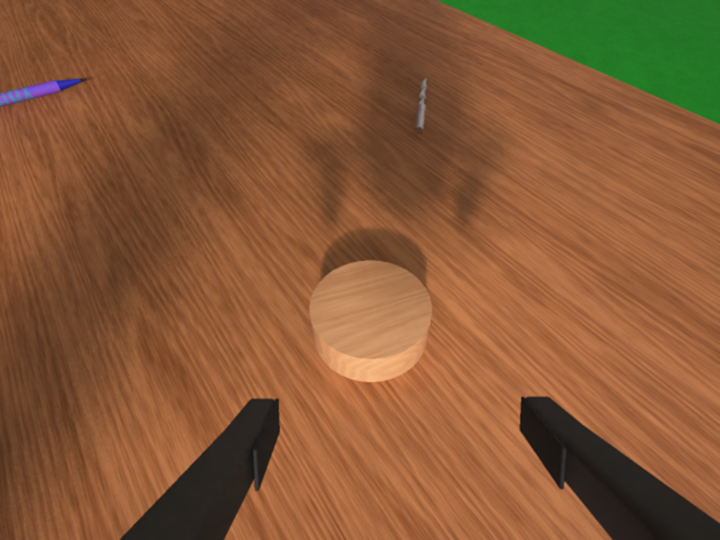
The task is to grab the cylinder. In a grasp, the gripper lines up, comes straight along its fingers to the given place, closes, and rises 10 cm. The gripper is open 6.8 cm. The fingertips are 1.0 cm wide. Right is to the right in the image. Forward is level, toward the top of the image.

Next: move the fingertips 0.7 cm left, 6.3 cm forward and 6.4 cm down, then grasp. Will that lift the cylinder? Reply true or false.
true
